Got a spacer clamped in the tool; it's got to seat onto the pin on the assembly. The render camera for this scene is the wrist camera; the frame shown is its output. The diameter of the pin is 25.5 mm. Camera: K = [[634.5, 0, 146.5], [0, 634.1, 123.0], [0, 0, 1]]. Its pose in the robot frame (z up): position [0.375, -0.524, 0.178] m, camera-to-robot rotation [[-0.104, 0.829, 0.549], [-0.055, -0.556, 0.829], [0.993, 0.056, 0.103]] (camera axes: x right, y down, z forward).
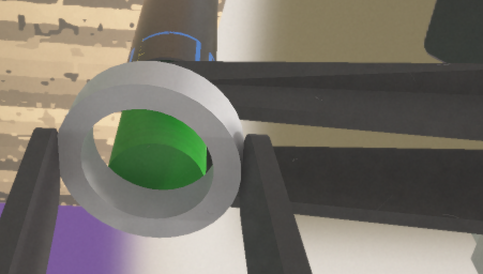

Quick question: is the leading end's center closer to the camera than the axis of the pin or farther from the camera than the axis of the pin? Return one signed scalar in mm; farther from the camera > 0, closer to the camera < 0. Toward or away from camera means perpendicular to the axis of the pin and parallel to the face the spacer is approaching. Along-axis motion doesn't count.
-15.1
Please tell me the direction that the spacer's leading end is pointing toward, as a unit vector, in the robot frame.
[-0.01, 0.97, 0.24]
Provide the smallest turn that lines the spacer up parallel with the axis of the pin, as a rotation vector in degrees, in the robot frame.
[-5, 0, 0]
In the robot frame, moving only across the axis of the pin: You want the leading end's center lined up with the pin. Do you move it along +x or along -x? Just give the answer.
+x
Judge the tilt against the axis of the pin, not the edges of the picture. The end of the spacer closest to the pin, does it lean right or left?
It leans right.
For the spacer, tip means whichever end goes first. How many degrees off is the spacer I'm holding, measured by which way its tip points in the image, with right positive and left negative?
5°
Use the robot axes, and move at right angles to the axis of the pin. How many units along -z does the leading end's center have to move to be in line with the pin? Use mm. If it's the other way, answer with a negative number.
-1.6
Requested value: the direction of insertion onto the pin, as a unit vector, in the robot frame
[0.00, 0.99, 0.15]
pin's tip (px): (154, 184)
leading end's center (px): (154, 139)
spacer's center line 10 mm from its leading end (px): (146, 164)
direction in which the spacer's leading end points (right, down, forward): [0.19, -0.53, 0.83]
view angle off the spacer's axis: 36°
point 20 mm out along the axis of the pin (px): (147, 239)
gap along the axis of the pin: 2.0 mm
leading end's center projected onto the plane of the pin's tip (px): (155, 135)
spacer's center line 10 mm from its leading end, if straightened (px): (150, 164)
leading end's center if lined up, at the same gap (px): (154, 189)
